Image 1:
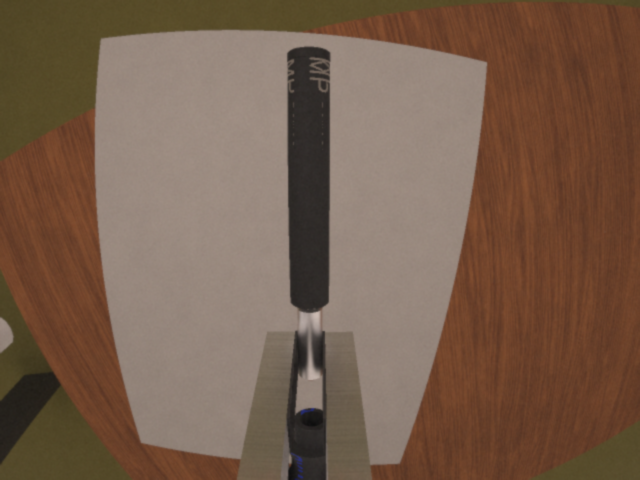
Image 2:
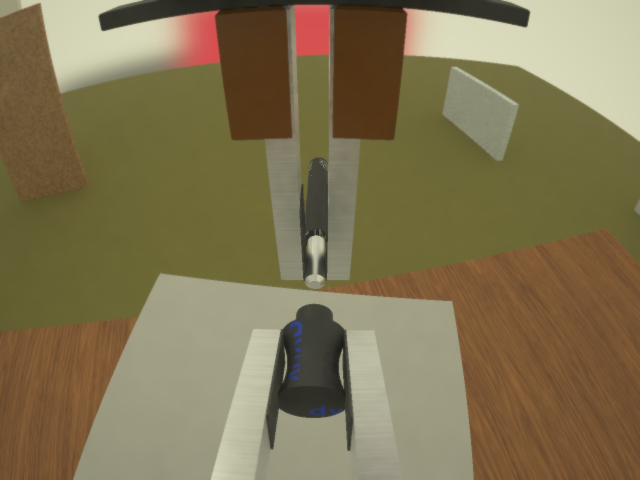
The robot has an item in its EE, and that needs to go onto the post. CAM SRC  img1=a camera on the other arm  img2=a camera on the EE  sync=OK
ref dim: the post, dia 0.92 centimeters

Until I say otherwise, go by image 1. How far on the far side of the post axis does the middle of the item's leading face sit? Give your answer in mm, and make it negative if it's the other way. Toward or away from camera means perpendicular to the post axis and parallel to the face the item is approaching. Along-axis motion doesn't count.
-2.3
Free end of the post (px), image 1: (310, 377)
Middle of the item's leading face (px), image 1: (311, 418)
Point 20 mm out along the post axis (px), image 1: (311, 415)
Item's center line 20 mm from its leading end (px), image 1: (312, 451)
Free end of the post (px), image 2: (314, 284)
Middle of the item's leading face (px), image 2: (314, 315)
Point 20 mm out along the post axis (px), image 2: (313, 319)
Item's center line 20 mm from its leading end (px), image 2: (313, 356)
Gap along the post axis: 19.8 mm
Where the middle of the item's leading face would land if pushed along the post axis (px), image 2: (315, 281)
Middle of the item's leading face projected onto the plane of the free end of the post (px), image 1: (311, 380)
